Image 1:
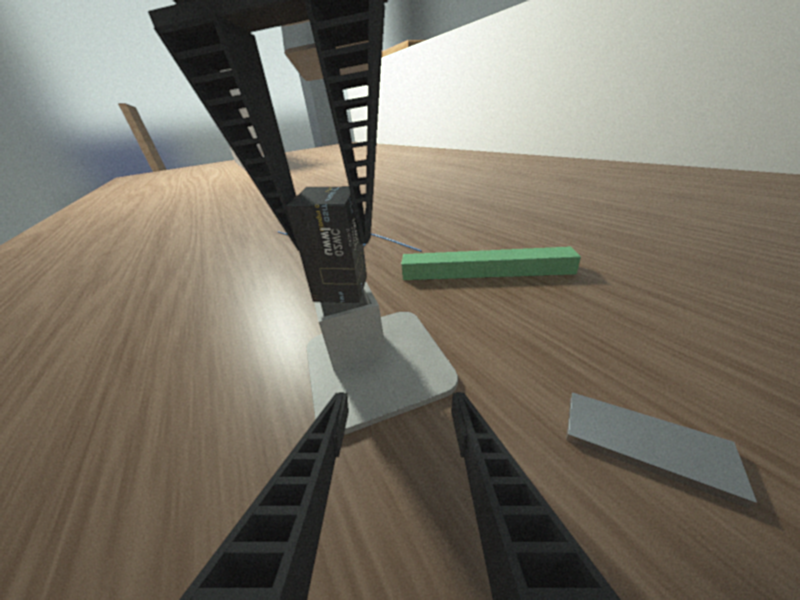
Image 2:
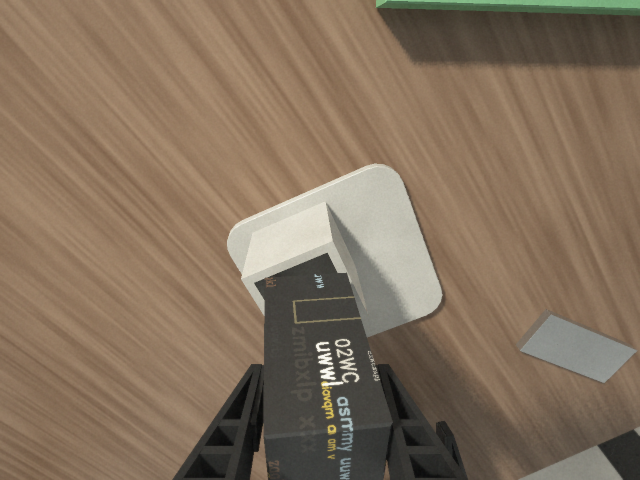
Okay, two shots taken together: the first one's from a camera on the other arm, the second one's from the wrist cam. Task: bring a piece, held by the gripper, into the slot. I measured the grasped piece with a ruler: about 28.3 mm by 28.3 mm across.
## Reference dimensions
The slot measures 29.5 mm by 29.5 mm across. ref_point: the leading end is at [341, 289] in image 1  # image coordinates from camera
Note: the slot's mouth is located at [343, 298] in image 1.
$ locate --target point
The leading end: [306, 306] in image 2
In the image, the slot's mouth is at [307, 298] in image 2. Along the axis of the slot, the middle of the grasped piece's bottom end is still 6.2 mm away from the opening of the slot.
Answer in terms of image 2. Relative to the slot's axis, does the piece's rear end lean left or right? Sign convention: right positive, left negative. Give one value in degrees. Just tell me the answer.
4
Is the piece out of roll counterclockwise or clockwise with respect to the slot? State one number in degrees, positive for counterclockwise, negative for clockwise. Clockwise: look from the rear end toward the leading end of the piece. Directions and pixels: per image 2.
-24
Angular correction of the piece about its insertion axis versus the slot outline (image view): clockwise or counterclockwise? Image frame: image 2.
counterclockwise
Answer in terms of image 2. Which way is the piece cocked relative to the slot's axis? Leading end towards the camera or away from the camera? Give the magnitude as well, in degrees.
Towards, 4°
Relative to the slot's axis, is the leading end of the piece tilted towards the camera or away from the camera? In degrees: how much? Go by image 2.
Towards, 4°
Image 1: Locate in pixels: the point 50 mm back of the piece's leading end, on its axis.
[326, 211]
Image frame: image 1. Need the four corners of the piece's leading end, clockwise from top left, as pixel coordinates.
[326, 277], [366, 277], [359, 303], [314, 302]
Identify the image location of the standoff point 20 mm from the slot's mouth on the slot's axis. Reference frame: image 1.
[337, 270]
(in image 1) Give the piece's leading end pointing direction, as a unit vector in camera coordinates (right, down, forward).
[0.03, 0.79, 0.61]
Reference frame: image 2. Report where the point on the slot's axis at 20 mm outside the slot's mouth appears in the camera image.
[308, 333]
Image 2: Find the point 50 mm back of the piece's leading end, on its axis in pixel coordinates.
[323, 434]
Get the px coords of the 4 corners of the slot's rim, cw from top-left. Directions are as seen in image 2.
[253, 282], [327, 252], [357, 313], [288, 339]
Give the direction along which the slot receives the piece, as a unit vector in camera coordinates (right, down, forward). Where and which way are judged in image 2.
[-0.05, -0.44, 0.90]
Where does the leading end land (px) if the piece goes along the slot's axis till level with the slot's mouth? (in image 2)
[306, 296]
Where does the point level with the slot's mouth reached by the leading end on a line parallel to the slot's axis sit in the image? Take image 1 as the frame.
[343, 297]
